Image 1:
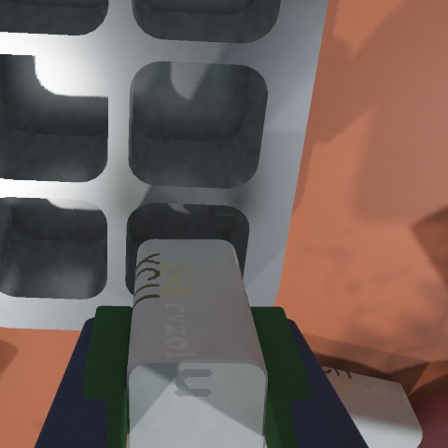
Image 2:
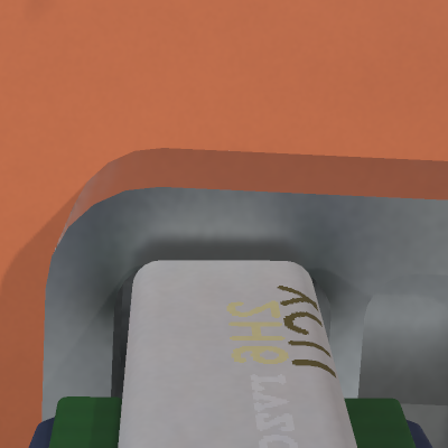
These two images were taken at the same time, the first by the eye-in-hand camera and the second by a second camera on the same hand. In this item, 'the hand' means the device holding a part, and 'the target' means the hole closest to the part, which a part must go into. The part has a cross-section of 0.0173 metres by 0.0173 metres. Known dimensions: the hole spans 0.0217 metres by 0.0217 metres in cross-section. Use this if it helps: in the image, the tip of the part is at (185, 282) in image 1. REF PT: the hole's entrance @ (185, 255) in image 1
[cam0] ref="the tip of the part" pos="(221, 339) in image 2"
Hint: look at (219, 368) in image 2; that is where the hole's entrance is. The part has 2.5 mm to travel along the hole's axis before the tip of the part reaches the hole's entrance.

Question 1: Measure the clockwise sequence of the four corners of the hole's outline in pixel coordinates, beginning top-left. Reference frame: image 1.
(127, 201), (252, 206), (239, 305), (124, 301)

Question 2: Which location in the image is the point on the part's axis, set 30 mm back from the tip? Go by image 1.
(194, 395)

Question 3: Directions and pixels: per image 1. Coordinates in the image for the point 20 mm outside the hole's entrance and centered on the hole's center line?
(190, 333)

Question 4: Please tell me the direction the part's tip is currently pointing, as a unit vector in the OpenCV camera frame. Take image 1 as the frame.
[0.00, -0.32, 0.95]

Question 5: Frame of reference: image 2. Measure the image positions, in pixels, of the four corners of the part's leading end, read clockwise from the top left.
(132, 258), (313, 259), (305, 417), (133, 416)

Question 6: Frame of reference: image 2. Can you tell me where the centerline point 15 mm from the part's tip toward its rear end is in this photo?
(228, 425)

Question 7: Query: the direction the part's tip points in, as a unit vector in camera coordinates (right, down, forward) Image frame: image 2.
[0.00, -0.32, 0.95]

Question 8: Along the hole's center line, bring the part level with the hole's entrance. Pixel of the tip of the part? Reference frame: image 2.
(220, 331)

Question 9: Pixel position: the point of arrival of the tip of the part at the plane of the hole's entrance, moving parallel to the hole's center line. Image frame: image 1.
(185, 273)

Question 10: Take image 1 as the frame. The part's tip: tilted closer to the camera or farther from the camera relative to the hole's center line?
farther

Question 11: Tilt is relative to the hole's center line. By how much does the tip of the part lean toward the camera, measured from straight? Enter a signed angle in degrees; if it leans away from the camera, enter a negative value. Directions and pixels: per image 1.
-9°

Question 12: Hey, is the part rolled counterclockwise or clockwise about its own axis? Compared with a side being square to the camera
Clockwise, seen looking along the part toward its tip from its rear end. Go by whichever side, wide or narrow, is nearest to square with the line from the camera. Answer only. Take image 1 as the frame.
clockwise

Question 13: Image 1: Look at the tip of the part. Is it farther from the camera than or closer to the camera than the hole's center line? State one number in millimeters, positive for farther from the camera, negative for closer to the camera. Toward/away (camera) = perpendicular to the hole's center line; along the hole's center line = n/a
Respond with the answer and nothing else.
4.0

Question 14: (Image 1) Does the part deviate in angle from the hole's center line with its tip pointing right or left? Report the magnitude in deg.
left, 1 deg

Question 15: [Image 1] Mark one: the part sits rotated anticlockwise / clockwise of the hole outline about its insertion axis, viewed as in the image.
anticlockwise

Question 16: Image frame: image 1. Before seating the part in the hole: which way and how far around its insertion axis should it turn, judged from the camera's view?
clockwise 2°

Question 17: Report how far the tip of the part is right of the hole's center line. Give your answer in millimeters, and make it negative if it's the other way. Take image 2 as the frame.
0.5
